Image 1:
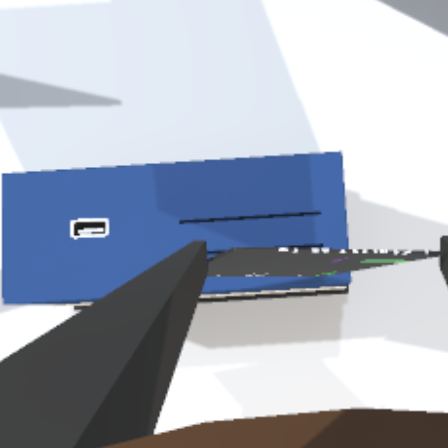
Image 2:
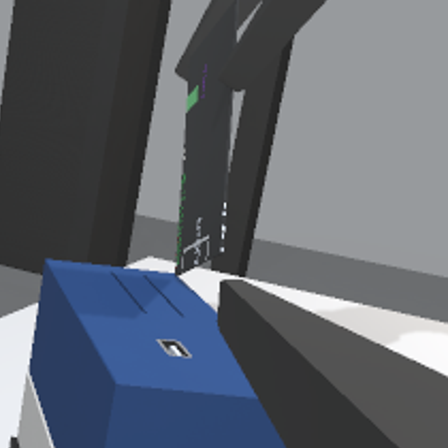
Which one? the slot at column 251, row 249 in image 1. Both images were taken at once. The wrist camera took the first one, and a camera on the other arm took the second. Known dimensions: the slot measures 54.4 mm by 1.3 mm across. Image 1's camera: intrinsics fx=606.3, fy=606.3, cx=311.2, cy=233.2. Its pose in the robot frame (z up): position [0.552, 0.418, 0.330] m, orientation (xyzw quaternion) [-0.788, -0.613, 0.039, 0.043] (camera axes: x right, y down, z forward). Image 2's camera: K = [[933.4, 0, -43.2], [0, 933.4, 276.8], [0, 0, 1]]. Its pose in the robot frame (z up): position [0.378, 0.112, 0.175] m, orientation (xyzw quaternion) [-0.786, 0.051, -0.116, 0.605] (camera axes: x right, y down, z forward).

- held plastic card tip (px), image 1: (250, 275)
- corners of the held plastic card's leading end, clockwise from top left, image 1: (178, 274), (316, 274), (316, 277), (178, 276)
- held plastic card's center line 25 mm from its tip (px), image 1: (270, 270)
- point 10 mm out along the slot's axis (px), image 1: (249, 247)
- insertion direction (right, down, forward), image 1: [0.01, 0.12, 0.99]
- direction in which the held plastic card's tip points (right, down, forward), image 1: [-0.36, 0.13, 0.92]
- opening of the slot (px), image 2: (162, 294)
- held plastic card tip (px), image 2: (197, 266)
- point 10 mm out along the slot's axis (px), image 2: (167, 266)
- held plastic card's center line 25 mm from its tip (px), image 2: (201, 195)
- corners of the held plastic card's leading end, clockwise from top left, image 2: (175, 276), (219, 254), (221, 255), (178, 276)
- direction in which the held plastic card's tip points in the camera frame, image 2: [-0.10, 0.99, -0.13]
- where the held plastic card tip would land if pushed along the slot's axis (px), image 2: (191, 297)
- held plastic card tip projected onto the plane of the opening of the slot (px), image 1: (253, 277)
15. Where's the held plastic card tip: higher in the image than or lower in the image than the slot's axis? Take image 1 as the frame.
lower
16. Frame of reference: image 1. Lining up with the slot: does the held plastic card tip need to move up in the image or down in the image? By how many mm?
10 mm up
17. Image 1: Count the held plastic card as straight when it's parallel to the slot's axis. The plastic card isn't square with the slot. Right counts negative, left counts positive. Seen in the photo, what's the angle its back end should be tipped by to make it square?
21.6°
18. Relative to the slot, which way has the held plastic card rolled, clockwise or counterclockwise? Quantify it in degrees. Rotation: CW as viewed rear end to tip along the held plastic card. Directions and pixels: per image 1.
2.6° clockwise
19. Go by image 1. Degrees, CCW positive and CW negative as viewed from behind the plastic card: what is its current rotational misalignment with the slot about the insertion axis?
-2.6°
